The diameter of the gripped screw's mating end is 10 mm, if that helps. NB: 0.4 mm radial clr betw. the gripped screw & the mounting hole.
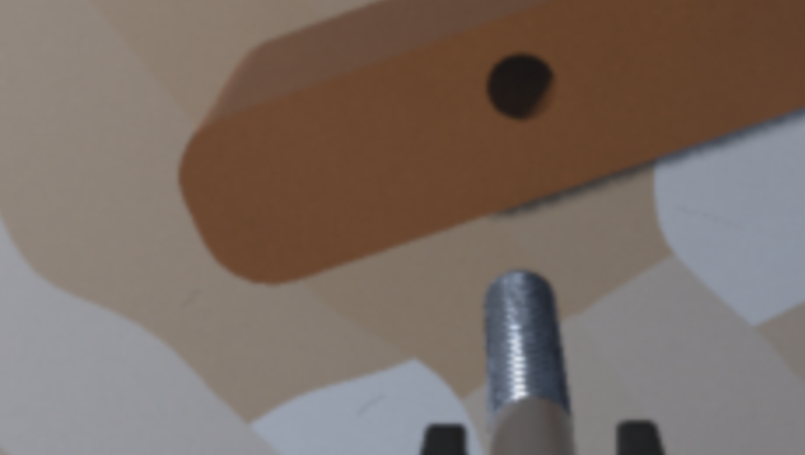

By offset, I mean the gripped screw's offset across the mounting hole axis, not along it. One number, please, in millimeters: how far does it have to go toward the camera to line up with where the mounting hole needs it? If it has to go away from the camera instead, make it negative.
+18 mm
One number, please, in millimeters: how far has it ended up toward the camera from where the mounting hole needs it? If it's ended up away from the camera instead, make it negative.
-18 mm
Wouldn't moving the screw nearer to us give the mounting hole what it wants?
Yes
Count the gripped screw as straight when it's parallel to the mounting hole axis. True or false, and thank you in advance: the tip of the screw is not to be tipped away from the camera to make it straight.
False
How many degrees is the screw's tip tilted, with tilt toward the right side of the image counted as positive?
-3°
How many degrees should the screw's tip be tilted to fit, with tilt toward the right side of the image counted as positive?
3°
